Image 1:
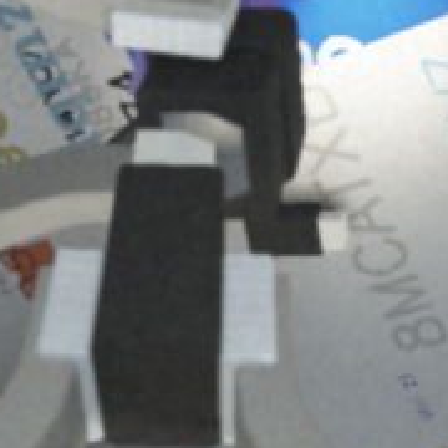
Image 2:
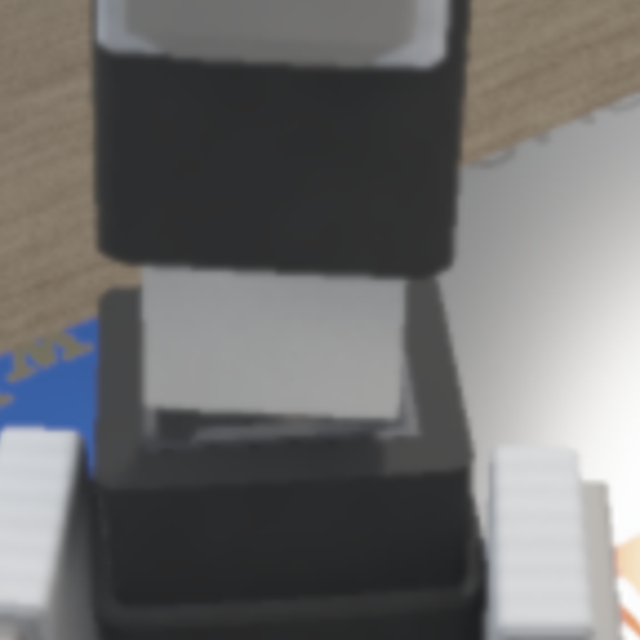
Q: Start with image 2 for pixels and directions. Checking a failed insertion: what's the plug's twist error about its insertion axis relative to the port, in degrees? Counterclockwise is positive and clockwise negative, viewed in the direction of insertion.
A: -7°
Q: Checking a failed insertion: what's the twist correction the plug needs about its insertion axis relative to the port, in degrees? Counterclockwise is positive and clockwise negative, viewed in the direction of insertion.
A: 7°
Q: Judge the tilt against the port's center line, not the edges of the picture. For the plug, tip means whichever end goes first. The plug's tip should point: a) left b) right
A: b
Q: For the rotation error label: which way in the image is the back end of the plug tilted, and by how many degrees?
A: Right, 3°
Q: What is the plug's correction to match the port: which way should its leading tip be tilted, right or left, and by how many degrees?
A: Right, 3 degrees
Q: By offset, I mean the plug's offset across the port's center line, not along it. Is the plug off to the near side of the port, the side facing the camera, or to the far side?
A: near
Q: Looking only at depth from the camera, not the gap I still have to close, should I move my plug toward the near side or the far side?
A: Toward the far side.
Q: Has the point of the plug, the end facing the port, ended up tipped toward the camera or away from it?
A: Toward the camera
